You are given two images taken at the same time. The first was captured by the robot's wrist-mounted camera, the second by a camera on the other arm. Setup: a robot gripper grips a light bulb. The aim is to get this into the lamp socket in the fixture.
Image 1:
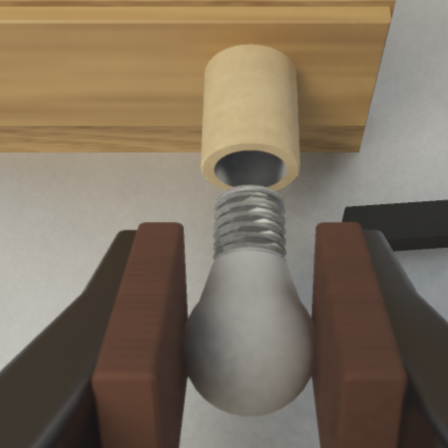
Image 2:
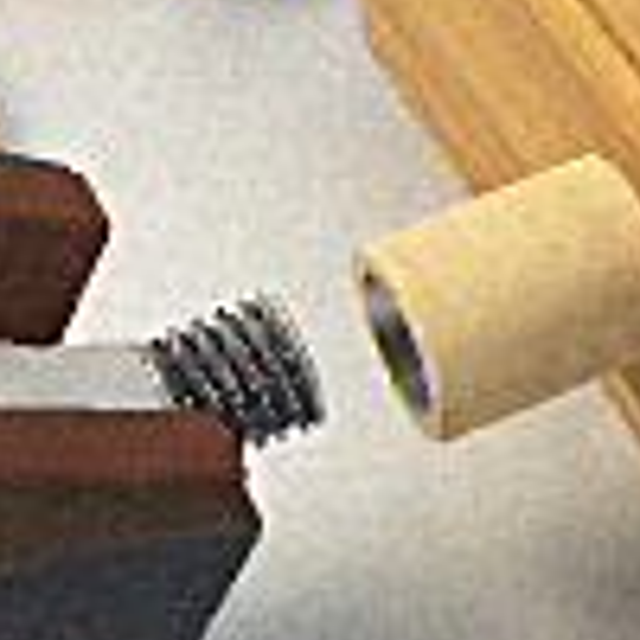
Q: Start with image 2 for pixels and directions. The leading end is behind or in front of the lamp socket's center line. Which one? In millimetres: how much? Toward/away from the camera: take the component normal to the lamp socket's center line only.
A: in front, 2.7 mm
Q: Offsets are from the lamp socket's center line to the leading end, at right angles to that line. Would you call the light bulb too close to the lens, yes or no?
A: Yes
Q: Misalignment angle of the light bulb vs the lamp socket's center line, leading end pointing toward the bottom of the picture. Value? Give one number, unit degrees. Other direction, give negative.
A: 0
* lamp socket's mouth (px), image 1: (250, 170)
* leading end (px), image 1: (249, 201)
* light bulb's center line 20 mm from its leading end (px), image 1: (249, 314)
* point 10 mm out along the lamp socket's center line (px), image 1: (250, 219)
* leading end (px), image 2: (297, 356)
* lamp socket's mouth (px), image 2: (396, 347)
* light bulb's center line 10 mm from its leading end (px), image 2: (181, 403)
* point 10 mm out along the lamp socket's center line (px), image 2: (286, 392)
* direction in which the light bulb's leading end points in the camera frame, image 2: [0.88, -0.41, 0.26]
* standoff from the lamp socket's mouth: 8.5 mm
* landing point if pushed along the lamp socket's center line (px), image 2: (392, 318)
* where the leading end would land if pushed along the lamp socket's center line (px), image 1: (249, 159)
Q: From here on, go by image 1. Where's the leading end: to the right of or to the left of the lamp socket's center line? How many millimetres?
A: left, 0.1 mm
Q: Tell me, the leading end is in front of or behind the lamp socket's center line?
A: in front
